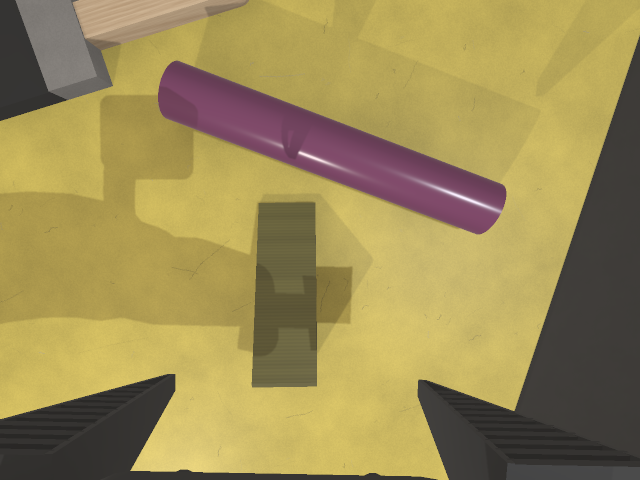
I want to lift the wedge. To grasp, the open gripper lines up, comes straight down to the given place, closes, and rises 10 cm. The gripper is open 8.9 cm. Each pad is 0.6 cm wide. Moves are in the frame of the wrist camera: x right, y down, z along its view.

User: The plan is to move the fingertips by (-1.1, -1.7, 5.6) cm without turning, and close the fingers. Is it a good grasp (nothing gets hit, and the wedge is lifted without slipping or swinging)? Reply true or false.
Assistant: true
